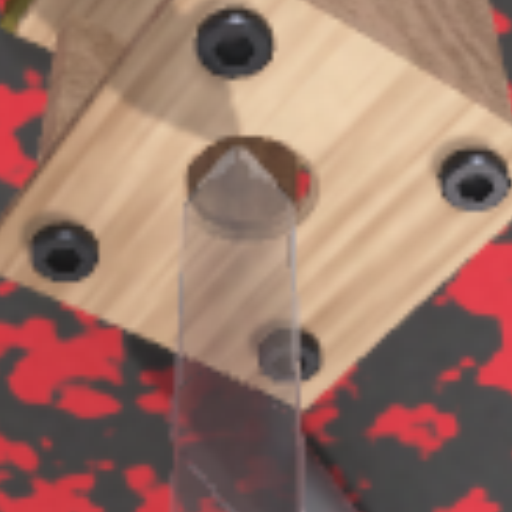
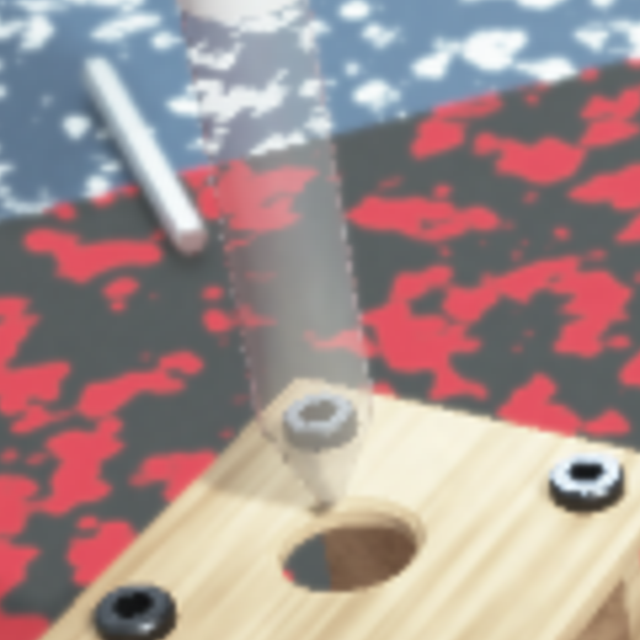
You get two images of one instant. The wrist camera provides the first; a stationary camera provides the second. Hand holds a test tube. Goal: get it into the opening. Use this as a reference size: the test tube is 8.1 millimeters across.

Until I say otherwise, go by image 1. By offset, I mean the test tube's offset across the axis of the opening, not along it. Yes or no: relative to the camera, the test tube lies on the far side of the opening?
No
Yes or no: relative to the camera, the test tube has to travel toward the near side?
No
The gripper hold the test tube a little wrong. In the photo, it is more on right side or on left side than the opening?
Left side
